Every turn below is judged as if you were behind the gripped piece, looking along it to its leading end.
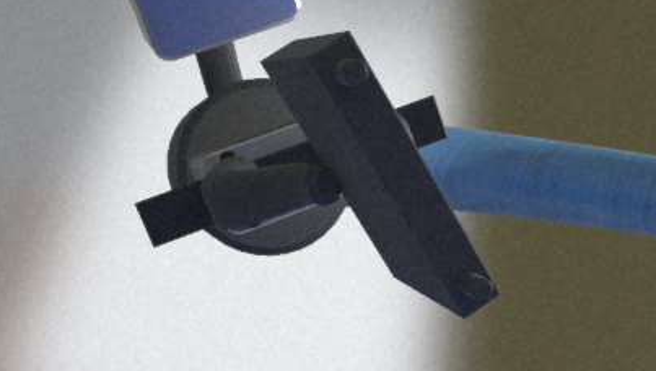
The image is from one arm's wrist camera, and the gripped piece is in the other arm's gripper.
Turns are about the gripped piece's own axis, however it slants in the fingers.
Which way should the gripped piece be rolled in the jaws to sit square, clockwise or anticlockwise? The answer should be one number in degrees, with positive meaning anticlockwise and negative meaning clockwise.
+12
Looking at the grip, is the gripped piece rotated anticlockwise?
no
